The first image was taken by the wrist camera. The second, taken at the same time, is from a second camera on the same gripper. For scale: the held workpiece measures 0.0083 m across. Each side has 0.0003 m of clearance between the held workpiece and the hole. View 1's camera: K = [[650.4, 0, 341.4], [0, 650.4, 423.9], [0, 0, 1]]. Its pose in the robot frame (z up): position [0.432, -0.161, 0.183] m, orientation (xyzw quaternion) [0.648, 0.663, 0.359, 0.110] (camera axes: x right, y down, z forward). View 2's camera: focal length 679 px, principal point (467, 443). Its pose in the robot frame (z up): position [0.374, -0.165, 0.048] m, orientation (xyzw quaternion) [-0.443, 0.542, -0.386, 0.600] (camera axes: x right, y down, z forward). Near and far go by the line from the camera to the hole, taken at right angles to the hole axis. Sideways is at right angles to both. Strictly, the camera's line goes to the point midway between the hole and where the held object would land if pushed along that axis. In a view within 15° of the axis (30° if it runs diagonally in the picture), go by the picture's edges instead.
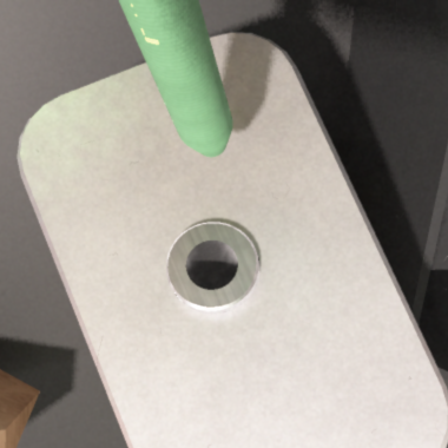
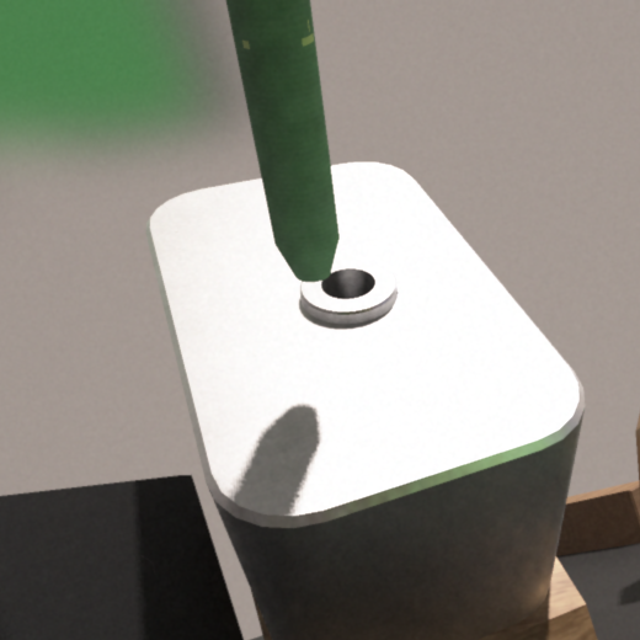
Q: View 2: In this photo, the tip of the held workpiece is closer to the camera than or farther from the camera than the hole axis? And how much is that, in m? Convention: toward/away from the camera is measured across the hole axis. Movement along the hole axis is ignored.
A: 0.0145 m closer
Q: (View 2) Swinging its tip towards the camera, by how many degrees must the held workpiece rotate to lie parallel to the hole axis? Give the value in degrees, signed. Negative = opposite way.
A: -2
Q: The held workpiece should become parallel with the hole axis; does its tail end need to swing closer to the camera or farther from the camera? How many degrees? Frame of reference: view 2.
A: 2° closer
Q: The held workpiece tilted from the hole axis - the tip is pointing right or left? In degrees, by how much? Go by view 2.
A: 1° left
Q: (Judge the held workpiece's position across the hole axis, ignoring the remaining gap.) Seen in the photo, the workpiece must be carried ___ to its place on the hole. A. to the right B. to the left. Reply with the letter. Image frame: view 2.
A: A
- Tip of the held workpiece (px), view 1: (211, 142)
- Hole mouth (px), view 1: (211, 264)
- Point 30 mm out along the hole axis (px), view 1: (166, 173)
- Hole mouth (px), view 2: (348, 283)
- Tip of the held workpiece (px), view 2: (312, 272)
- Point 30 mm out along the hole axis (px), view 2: (321, 86)
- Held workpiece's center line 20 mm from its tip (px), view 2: (287, 116)
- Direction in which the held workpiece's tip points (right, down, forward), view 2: [-0.02, 0.70, 0.71]
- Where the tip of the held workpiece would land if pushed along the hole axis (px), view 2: (325, 342)
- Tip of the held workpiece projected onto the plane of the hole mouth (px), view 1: (224, 181)
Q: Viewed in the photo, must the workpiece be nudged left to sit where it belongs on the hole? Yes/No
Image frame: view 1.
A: Yes
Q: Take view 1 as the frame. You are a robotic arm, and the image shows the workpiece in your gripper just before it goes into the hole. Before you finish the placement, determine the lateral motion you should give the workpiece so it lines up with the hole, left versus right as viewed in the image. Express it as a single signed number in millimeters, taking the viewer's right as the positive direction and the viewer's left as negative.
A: -7.3 mm
